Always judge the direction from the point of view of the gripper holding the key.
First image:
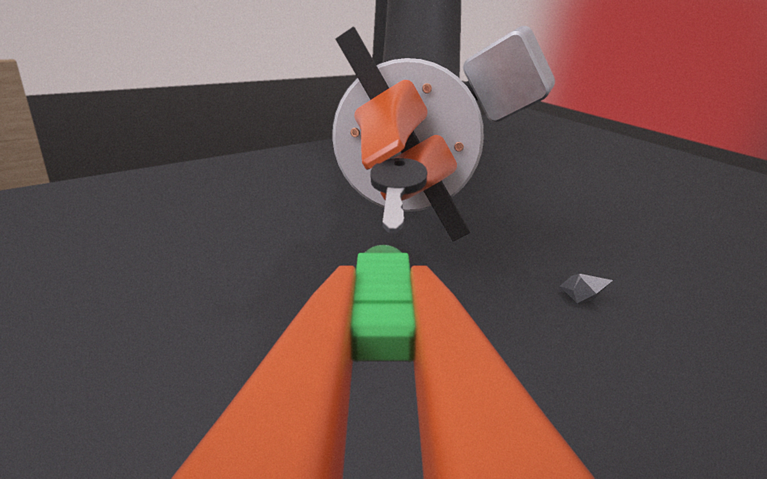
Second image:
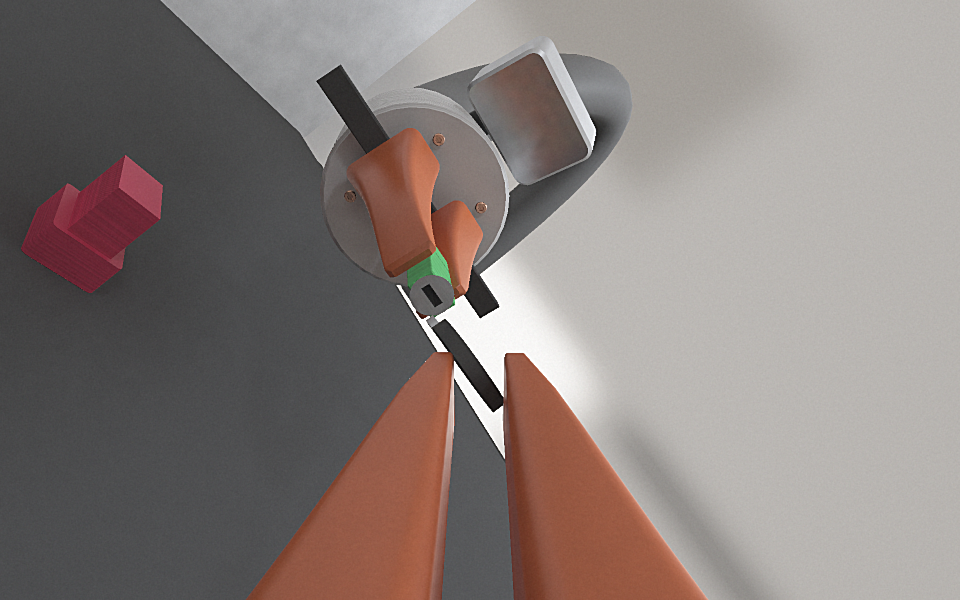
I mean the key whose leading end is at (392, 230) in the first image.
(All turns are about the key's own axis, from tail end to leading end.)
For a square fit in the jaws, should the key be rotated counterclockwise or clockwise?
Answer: Clockwise
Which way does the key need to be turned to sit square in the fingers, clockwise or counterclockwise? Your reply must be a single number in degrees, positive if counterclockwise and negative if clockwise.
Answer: -33
